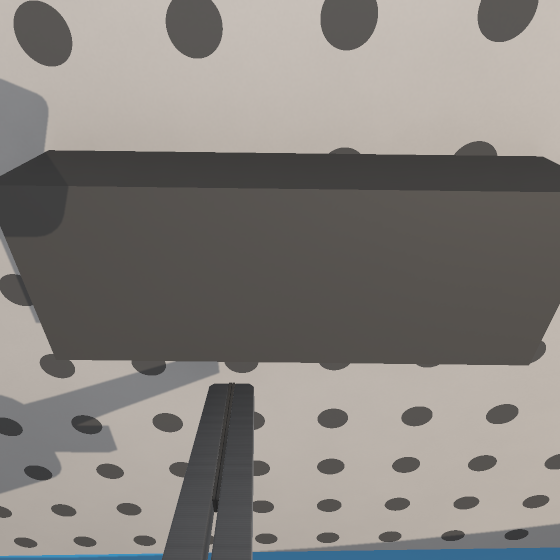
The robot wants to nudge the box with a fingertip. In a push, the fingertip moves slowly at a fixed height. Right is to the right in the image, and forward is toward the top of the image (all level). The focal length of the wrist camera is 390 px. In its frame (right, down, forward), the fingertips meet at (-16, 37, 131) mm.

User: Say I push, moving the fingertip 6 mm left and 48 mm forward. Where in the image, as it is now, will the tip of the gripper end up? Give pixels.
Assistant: (196, 266)

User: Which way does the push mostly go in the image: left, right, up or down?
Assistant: up

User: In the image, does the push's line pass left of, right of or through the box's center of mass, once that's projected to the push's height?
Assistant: Left of it

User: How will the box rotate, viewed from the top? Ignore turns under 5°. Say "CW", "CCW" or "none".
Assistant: CW
